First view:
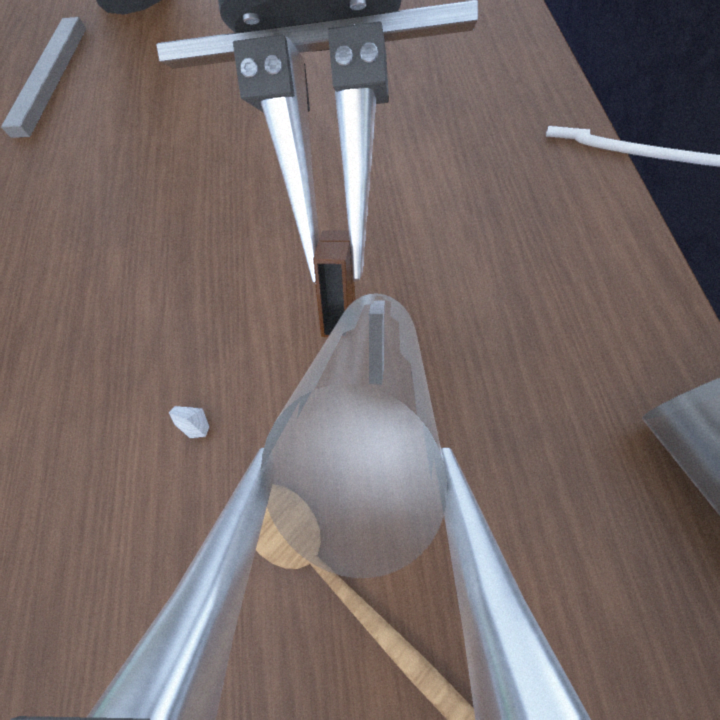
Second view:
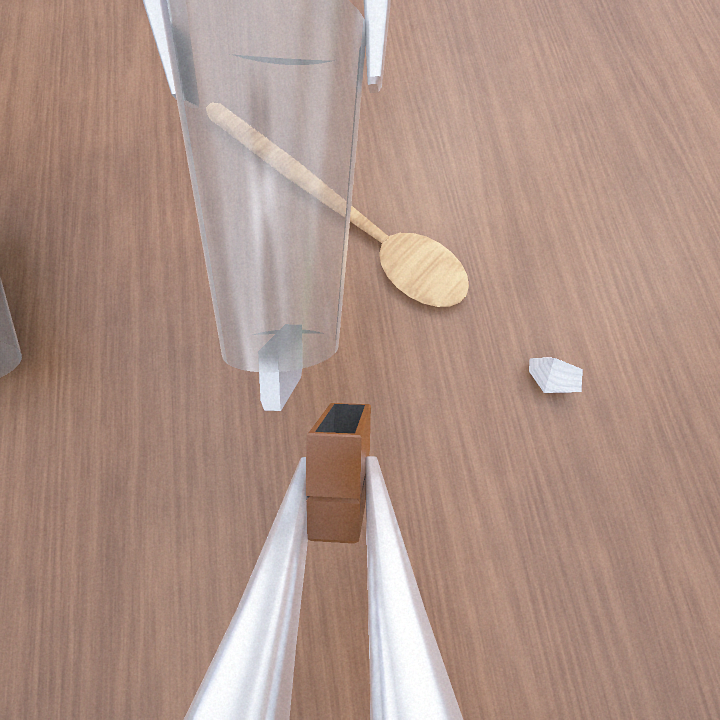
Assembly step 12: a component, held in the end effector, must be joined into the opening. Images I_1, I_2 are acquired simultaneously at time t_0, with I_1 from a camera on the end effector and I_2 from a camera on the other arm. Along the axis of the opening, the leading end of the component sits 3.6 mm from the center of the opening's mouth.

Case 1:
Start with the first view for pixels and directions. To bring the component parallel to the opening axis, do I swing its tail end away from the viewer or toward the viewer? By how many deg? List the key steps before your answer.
If it were straight, the component would be seen about 37° from end-on
It's seen about 25° from end-on
Its tail end leans 37 - 25 = 12° toward the viewer, so its tip points away from the viewer
=> Away, 12°

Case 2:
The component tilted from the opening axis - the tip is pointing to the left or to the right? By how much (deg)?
Right, 3°

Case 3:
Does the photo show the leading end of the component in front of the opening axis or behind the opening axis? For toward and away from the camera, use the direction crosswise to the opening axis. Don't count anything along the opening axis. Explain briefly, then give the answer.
The first view: tip at (378, 331), opening at (332, 301)
The second view: tip at (284, 392), opening at (343, 416)
Let g be the gap along the axis, d the offset away from the first view's camera, and s the offset to the right in the first view
s ≈ 19.3 mm
In the first view it looks 6.9 mm out along the axis: 0.57 g + 0.82 d - 0.08 s = 6.9
In the second view it looks 6.4 mm out along the axis: 0.98 g + 0.21 d + 0.06 s = 6.4
Solving: g = 3.7 mm, d = 7.7 mm
=> Behind
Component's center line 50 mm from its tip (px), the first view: (367, 403)
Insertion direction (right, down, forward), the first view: [0.09, -0.65, 0.76]
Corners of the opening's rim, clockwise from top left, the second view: (334, 403), (365, 404), (355, 433), (314, 431)
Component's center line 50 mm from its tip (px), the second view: (277, 201)
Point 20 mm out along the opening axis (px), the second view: (344, 336)
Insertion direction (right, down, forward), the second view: [-0.02, 0.99, 0.10]
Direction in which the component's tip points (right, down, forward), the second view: [-0.02, 0.95, 0.30]
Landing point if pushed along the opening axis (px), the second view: (284, 405)
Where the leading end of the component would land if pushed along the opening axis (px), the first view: (379, 326)
